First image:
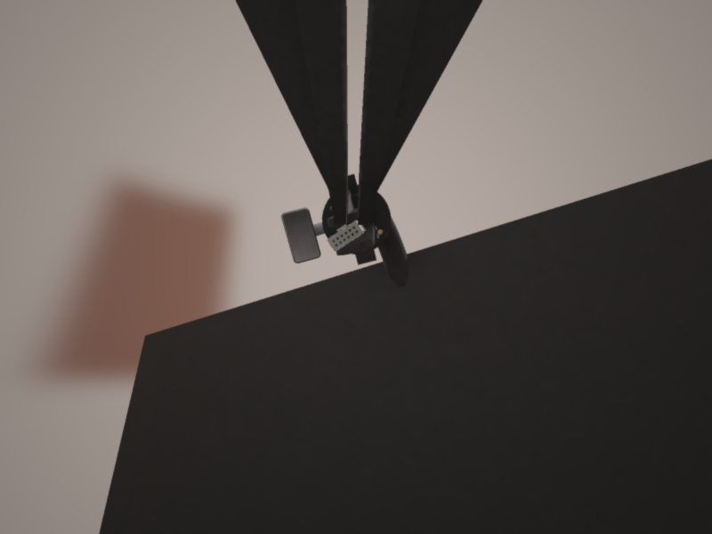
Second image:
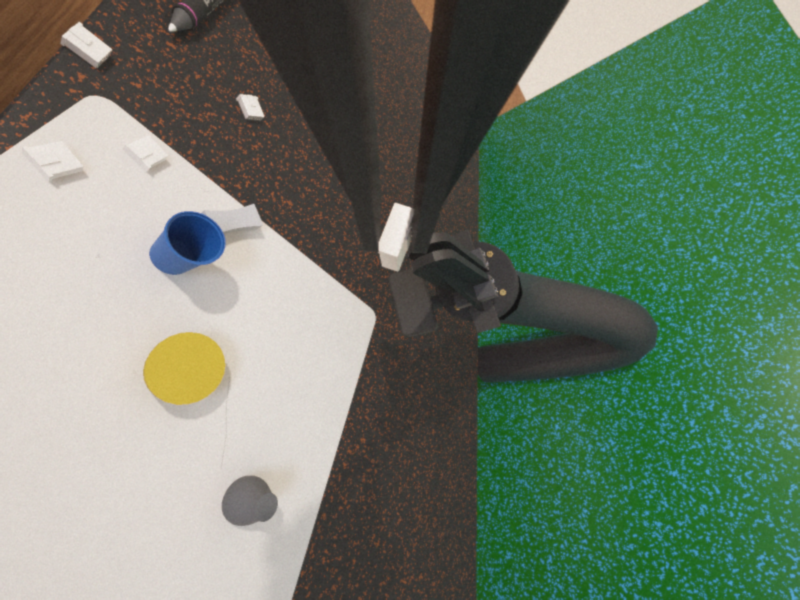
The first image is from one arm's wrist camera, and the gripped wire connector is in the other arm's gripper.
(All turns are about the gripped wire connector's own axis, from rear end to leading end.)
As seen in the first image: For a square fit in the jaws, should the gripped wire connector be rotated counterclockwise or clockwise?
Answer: clockwise

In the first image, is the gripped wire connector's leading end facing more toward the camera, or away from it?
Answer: toward
